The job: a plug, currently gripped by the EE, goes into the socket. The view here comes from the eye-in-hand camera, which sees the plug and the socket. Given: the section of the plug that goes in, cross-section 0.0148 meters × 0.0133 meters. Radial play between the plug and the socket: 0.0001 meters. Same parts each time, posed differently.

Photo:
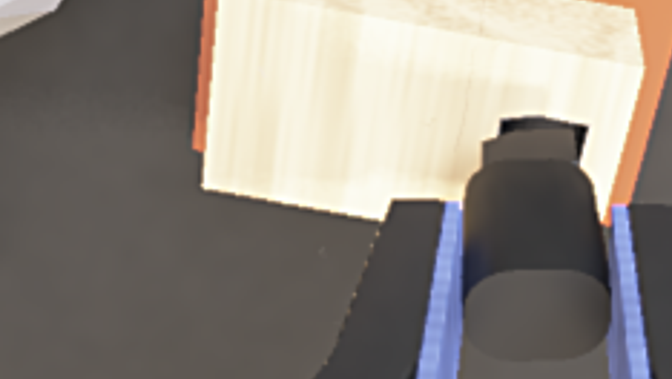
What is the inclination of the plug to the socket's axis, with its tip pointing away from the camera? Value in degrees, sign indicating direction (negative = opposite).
-1
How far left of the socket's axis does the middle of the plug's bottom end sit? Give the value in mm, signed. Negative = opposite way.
1.9
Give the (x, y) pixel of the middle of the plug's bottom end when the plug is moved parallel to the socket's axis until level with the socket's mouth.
(528, 139)

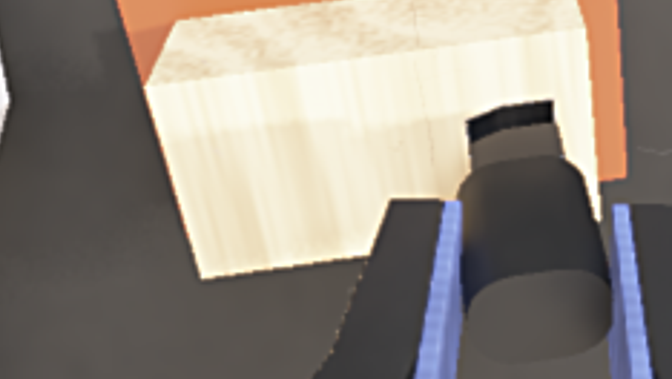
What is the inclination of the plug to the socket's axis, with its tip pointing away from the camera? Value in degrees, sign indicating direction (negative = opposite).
0
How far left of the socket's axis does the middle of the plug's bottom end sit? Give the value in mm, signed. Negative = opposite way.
0.0
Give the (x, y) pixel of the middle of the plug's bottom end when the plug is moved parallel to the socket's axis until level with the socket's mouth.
(512, 137)

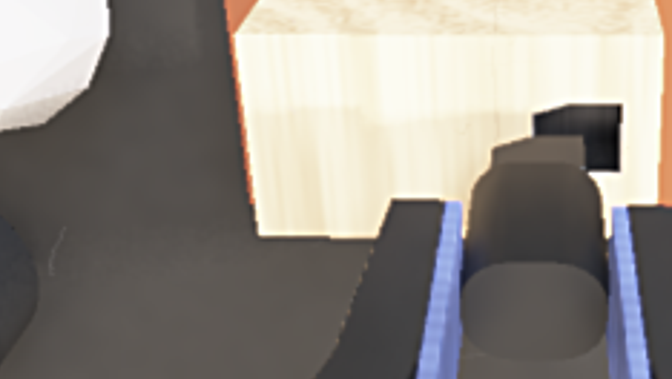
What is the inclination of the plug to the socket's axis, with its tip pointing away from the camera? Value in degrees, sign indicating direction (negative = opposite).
1
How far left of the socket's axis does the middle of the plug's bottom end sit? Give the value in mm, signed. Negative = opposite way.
6.7
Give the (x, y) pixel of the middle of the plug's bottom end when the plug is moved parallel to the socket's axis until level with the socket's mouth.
(538, 148)

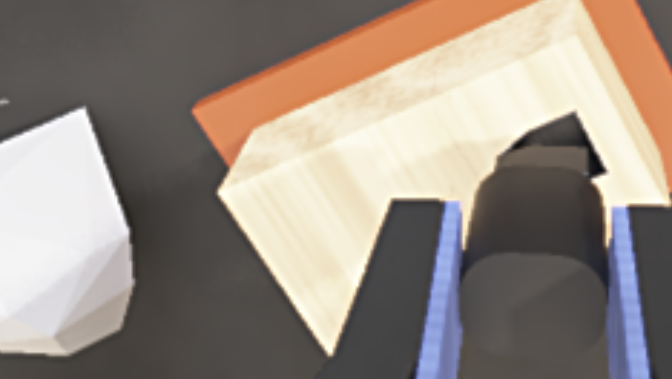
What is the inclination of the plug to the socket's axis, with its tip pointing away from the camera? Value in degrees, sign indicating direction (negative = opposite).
5
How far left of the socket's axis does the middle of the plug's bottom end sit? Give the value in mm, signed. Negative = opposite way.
2.0
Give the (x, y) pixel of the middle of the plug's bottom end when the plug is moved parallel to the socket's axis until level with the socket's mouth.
(541, 154)

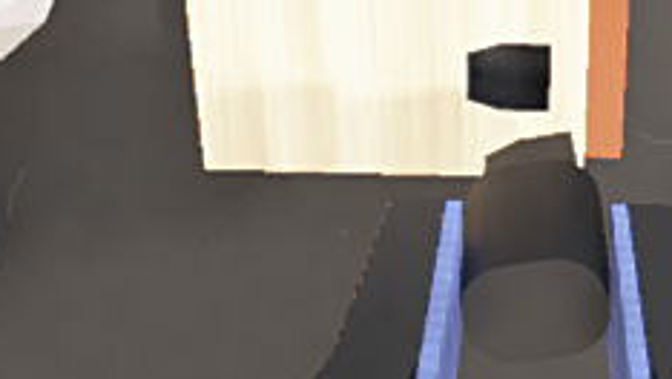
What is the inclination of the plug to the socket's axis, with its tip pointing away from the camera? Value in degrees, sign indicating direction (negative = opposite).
0
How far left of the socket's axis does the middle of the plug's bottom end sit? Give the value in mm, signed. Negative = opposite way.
-5.2
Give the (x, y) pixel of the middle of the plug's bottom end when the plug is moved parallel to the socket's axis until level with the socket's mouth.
(535, 118)

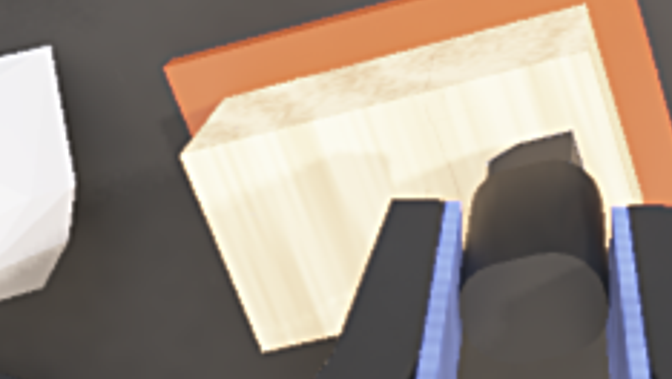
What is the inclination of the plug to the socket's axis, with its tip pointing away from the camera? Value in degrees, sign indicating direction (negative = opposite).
0
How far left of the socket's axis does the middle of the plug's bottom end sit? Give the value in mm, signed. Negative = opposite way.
0.0
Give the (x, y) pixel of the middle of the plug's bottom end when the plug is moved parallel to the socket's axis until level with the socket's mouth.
(539, 177)

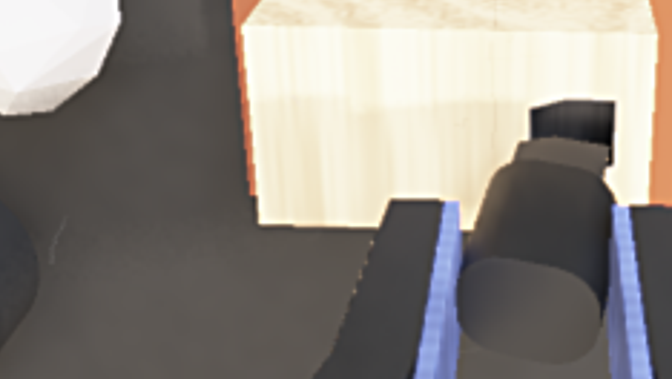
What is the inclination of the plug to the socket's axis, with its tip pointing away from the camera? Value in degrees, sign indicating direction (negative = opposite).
1
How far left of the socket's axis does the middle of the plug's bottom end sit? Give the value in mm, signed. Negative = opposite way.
2.3
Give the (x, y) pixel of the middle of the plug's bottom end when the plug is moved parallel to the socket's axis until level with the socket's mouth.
(559, 135)

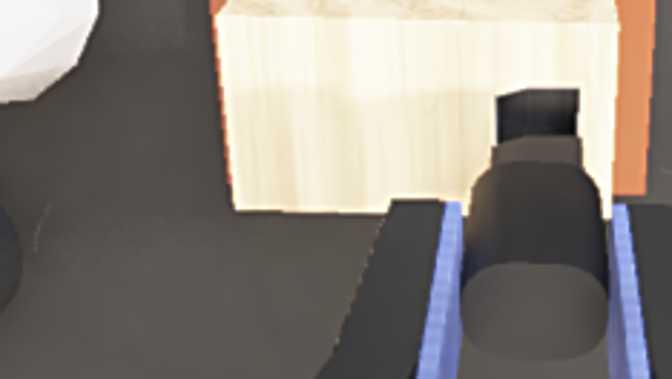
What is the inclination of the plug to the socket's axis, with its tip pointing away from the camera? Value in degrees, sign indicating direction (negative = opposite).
0
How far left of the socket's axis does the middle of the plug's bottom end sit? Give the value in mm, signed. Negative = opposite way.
0.0
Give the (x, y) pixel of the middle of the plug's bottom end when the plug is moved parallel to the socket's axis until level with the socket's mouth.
(537, 120)
